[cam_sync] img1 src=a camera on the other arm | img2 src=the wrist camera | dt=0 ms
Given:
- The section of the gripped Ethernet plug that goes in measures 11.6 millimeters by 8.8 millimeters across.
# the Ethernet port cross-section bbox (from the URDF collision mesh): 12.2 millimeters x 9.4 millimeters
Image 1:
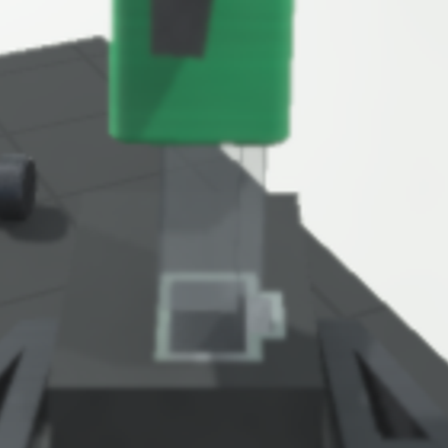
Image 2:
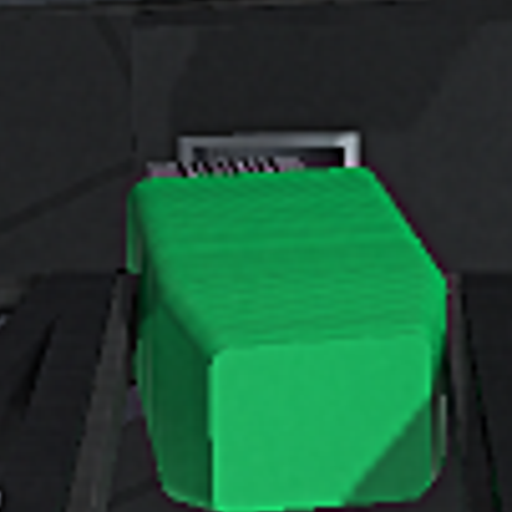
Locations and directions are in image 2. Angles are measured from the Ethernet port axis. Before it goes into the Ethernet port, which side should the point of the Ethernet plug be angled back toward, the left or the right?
It should be angled back toward the right.
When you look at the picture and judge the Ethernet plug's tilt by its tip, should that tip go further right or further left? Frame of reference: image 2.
The tip should go further right.
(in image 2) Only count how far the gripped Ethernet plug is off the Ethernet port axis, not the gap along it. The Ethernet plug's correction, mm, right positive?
3.5 mm
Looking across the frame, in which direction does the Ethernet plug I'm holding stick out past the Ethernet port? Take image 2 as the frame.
To the left.
